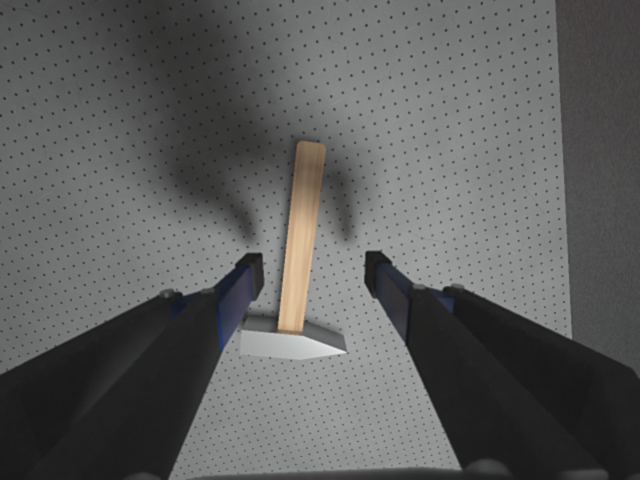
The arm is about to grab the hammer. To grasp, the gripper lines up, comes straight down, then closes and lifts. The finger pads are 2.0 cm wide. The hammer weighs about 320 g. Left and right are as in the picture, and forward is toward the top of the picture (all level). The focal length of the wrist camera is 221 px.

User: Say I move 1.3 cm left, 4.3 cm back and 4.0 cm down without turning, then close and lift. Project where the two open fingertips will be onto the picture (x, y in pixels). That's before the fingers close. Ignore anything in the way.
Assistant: (261, 300) and (336, 299)

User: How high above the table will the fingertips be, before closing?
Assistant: 0.8 cm

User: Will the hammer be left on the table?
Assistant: No

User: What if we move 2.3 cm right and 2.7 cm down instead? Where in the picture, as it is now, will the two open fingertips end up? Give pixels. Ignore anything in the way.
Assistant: (301, 256) and (385, 255)

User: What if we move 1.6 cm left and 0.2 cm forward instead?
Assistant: (238, 266) and (339, 264)
